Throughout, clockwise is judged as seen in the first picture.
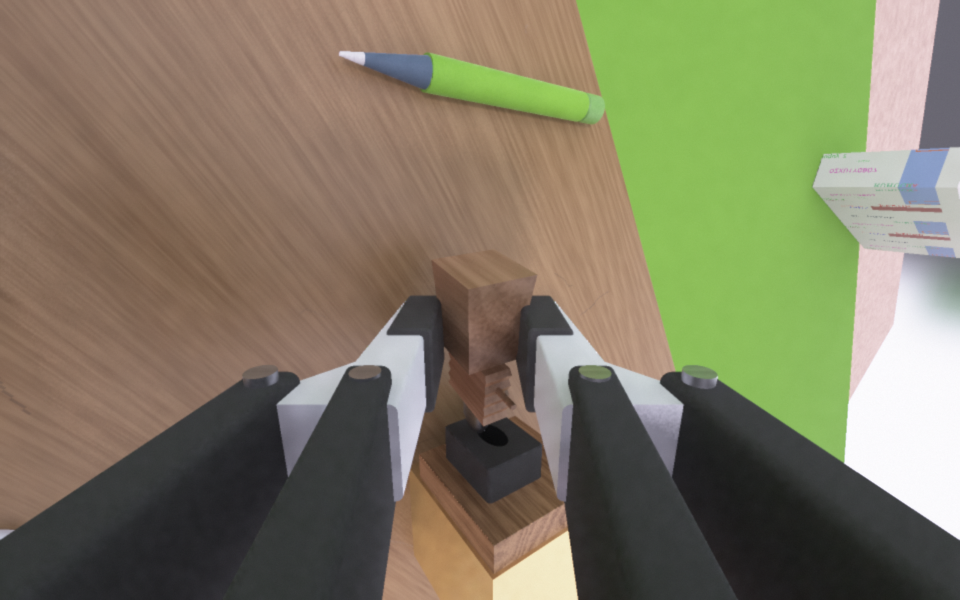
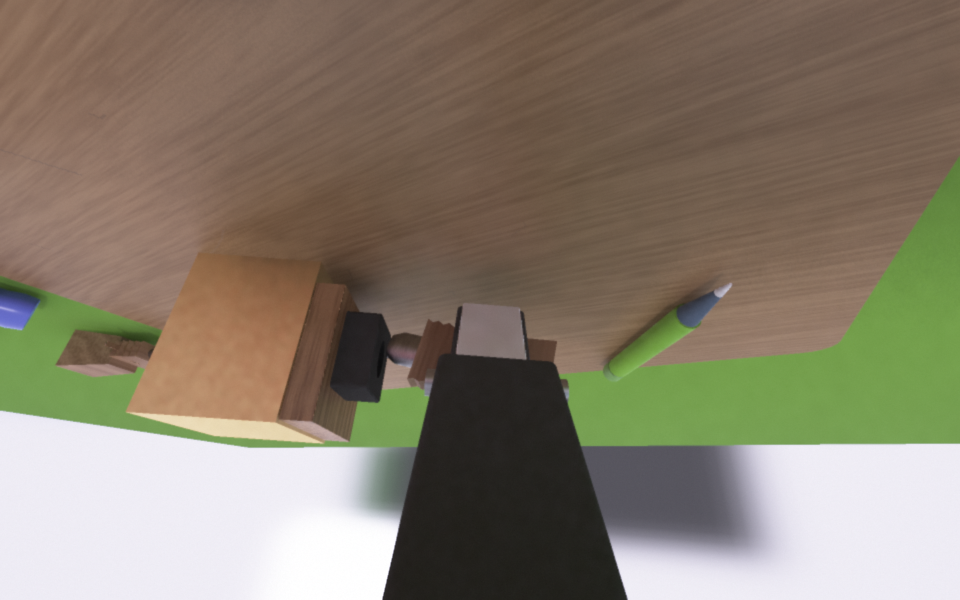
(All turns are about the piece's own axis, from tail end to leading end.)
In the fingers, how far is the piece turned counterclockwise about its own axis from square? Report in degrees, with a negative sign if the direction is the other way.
+30

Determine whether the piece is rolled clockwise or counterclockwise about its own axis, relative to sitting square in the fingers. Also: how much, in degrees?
Counterclockwise, 30 deg

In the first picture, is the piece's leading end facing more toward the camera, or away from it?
Away
